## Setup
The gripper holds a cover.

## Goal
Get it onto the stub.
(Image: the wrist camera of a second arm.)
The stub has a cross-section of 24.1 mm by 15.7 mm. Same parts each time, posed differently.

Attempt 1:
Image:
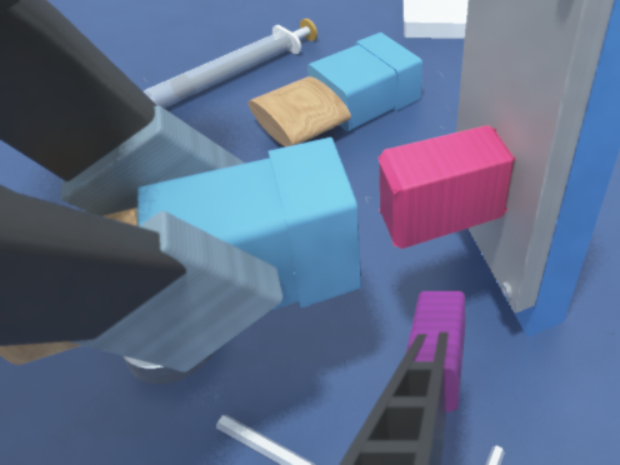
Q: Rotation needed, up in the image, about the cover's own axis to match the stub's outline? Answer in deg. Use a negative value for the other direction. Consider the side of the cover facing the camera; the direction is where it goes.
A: 0
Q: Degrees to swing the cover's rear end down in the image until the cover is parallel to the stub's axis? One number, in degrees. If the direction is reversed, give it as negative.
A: 0
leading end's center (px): (346, 213)
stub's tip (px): (386, 202)

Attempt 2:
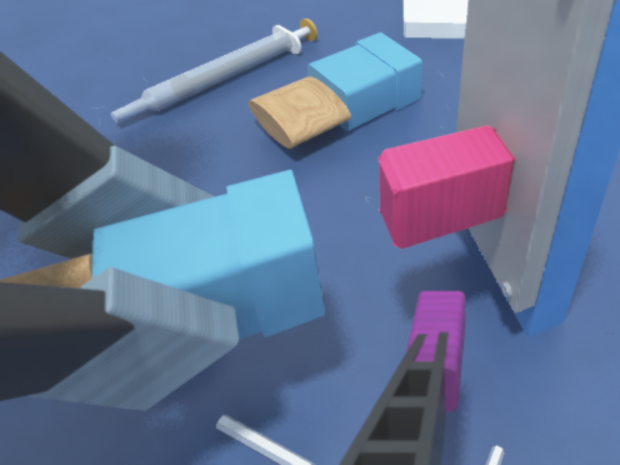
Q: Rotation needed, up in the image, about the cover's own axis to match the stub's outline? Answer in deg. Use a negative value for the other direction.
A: 3
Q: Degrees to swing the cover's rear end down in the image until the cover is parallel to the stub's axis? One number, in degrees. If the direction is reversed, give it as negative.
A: -1
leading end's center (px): (309, 243)
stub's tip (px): (386, 202)

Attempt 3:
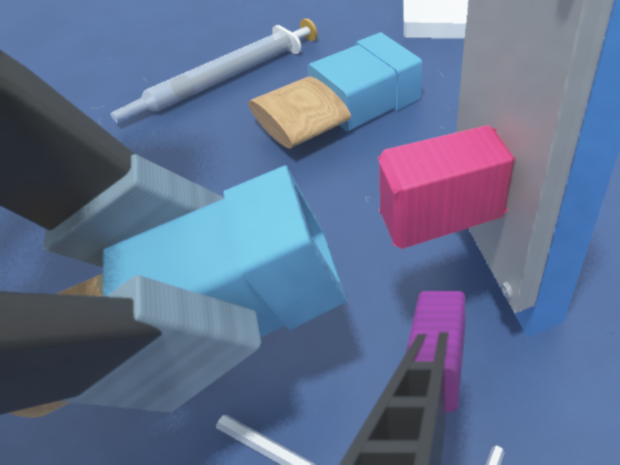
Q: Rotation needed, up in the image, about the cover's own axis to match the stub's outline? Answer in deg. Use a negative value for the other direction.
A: 3
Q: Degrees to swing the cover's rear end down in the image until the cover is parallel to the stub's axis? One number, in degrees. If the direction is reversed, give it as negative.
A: -9
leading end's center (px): (317, 234)
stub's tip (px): (386, 202)

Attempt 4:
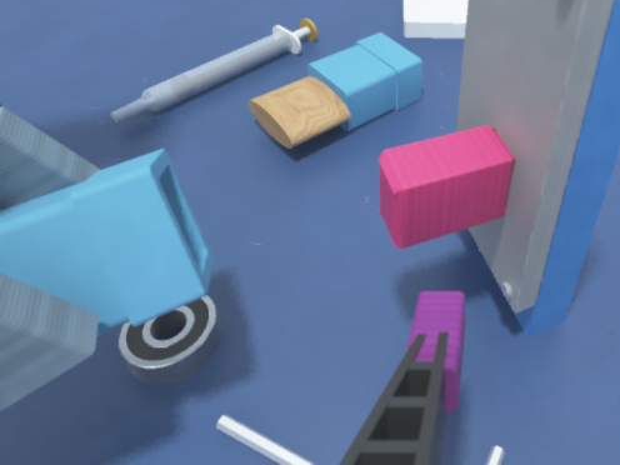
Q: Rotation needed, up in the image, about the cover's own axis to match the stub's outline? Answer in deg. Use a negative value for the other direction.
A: -32
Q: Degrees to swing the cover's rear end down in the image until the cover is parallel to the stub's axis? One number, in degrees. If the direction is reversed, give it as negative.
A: -8
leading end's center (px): (184, 218)
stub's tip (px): (386, 202)
